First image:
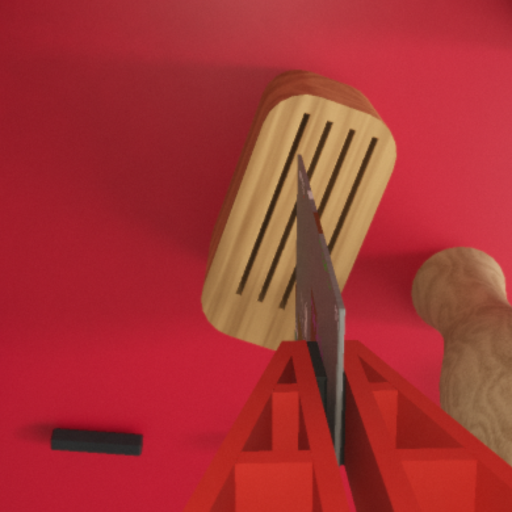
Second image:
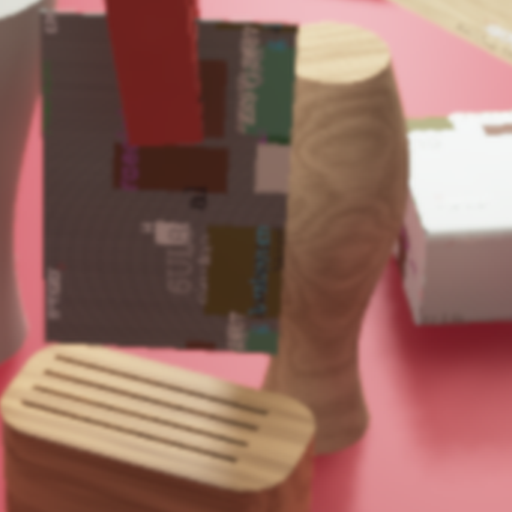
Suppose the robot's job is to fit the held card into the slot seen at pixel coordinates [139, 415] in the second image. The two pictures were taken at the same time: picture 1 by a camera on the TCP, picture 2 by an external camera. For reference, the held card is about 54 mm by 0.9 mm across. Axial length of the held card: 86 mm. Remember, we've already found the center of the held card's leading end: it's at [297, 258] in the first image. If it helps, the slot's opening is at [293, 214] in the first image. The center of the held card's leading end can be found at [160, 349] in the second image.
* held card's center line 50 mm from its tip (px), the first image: [315, 355]
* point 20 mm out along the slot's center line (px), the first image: [296, 240]
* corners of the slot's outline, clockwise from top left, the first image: [326, 123], [331, 125], [263, 300], [258, 298]
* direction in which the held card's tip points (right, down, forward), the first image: [-0.01, -0.31, 0.95]
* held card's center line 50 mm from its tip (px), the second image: [165, 163]
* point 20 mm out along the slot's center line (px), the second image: [139, 348]
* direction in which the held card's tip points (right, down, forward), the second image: [-0.04, 0.76, 0.65]
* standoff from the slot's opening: 19.7 mm
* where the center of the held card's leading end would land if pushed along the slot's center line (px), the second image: [160, 415]
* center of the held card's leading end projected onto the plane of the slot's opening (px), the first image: [294, 232]
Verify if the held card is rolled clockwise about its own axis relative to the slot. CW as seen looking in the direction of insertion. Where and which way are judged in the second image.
no
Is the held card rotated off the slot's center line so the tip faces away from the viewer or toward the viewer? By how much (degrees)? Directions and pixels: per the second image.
toward, 1.3°
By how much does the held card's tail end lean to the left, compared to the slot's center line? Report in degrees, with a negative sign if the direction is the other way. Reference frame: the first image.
-1.2
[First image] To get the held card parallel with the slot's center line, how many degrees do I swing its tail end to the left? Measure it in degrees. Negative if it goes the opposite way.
1.2
